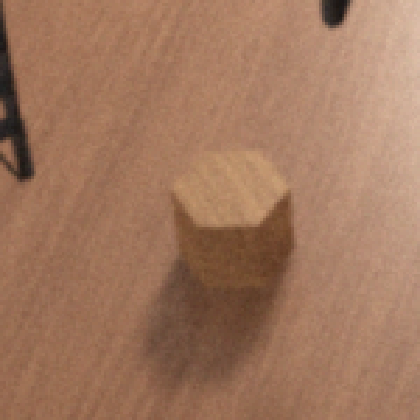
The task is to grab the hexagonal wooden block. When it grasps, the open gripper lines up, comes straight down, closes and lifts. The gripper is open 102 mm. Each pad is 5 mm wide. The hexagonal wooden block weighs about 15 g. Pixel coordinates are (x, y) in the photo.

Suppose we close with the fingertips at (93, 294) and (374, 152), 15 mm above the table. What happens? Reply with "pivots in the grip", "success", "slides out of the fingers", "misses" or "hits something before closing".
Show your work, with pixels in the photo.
Way in: clear.
The fingers overlap it by 13 mm from their tips.
Width at the pads: 31 mm
Once gripped, the pads press on it head-on.
Weight: about 15 g
Center of mass: (233, 219), 2 mm horizontally from the middle of where it's gripped
The pads can hold that.
Answer: success
